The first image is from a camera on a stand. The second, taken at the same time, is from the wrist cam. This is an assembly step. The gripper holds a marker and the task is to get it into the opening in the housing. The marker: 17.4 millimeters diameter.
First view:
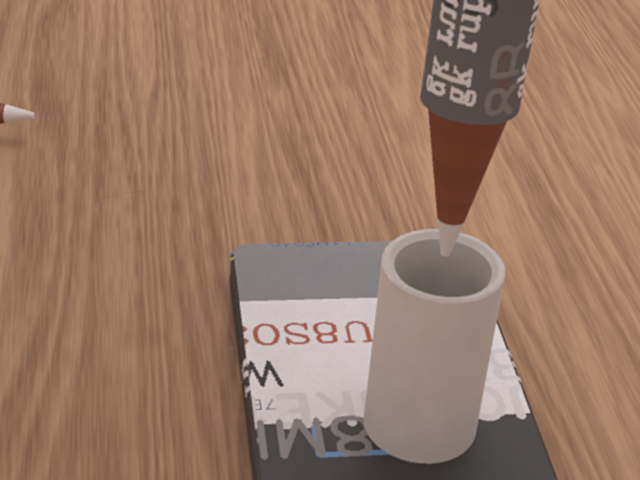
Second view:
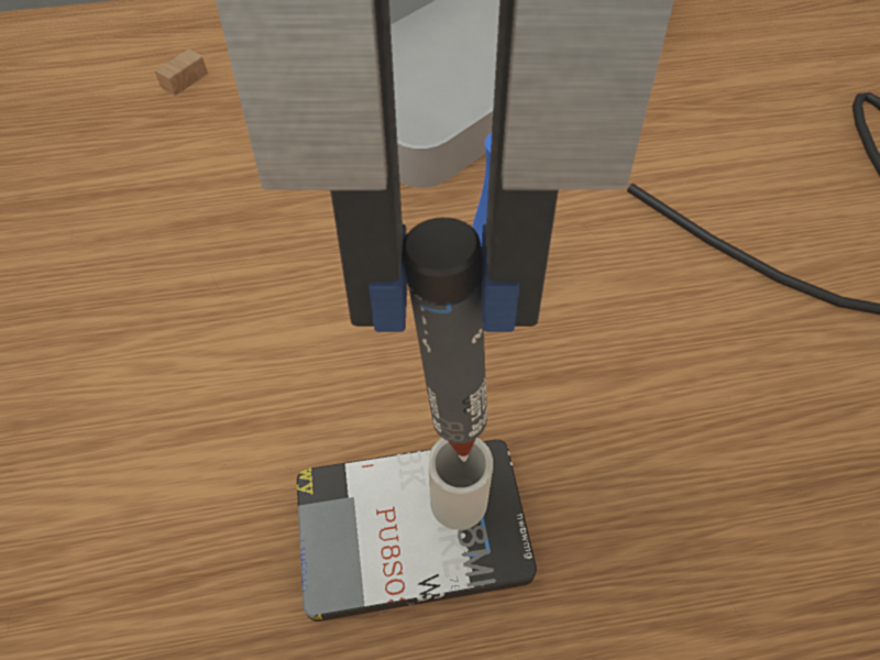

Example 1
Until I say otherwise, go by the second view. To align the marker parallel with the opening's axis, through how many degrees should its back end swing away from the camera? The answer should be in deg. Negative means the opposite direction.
-0.7
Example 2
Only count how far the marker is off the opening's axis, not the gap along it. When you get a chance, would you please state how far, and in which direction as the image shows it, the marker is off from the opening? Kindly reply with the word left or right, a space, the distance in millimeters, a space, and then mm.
right 1.2 mm
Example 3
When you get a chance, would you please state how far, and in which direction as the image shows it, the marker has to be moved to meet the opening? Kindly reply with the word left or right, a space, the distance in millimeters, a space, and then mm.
left 1.2 mm
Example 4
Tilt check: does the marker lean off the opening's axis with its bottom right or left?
Right
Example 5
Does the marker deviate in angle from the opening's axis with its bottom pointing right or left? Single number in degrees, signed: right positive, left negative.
4.0
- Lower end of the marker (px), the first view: [445, 254]
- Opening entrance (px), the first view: [443, 263]
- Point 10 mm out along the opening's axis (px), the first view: [450, 219]
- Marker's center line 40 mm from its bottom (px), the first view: [477, 56]
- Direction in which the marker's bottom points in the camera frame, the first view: [-0.08, 0.85, 0.52]
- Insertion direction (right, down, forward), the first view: [-0.07, 0.81, 0.58]
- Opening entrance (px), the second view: [460, 462]
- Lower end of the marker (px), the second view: [464, 459]
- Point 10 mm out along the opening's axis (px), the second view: [461, 450]
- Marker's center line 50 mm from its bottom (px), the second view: [456, 389]
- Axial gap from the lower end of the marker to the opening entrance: 3.0 mm
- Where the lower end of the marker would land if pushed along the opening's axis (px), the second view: [464, 462]
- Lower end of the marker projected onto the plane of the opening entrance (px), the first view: [443, 267]
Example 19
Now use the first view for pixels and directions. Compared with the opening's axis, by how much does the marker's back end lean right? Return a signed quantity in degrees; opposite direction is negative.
0.4
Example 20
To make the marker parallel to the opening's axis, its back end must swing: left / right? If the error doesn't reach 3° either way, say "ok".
ok
